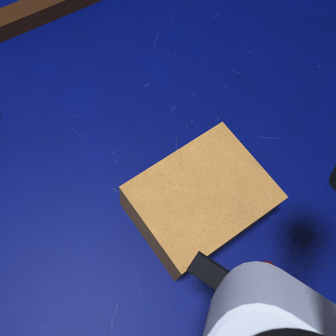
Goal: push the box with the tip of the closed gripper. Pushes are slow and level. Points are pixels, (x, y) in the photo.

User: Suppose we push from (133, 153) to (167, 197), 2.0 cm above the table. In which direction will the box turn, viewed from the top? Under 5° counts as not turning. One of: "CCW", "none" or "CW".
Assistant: CCW
